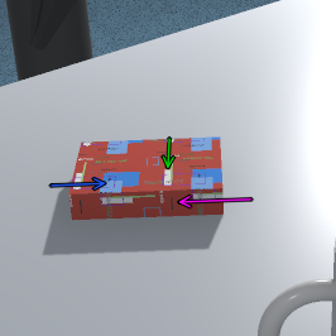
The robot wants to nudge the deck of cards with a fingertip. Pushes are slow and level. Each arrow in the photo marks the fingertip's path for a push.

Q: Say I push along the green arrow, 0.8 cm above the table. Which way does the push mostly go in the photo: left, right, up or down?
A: down

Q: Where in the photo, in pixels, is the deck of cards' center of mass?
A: (149, 176)

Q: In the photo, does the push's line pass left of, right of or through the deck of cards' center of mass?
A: Right of it

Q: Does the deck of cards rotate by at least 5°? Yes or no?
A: Yes
